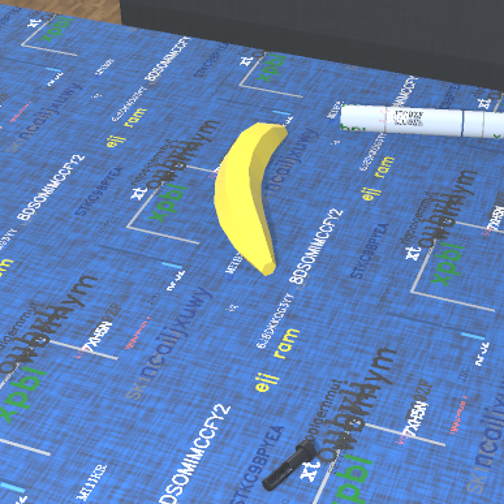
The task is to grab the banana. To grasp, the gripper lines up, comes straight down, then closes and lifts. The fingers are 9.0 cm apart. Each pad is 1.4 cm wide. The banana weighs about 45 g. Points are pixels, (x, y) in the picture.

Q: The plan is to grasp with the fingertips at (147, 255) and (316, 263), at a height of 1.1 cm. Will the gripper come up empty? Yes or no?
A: Yes
